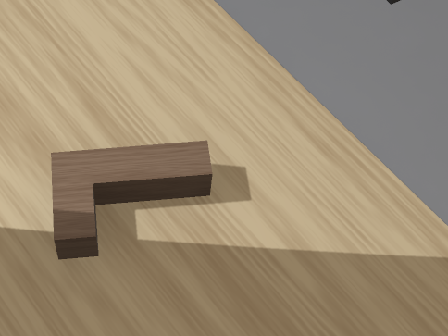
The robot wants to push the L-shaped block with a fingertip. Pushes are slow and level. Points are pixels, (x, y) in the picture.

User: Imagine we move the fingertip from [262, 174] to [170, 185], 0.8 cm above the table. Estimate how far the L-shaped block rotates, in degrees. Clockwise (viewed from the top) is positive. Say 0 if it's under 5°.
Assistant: 0
